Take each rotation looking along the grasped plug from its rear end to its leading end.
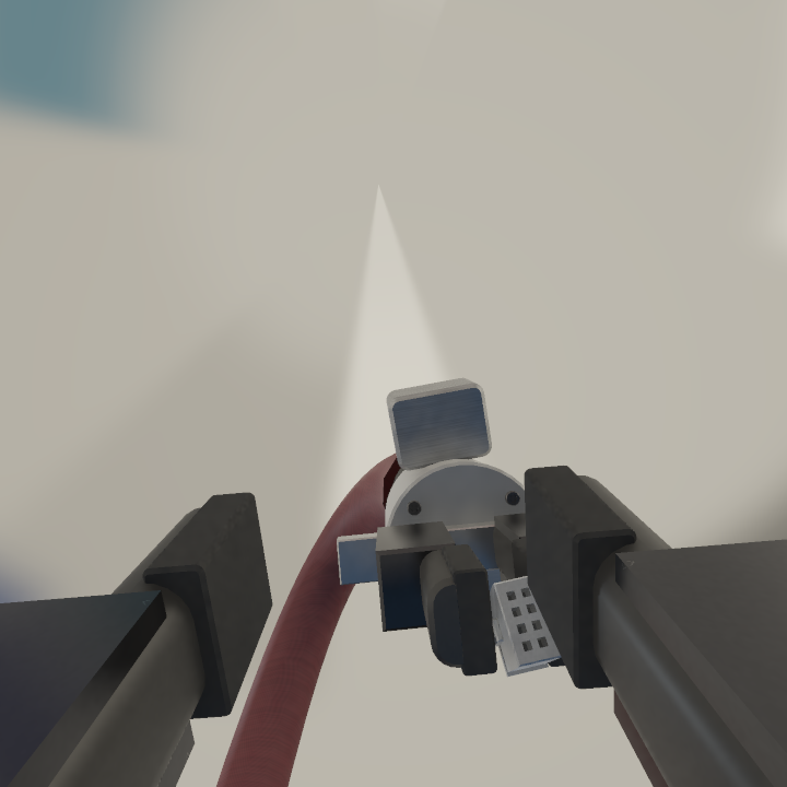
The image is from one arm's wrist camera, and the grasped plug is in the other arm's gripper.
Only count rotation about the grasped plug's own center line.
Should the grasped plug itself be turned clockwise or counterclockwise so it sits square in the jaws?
Counterclockwise
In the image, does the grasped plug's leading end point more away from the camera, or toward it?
Toward
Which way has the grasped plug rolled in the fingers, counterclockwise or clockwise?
Clockwise
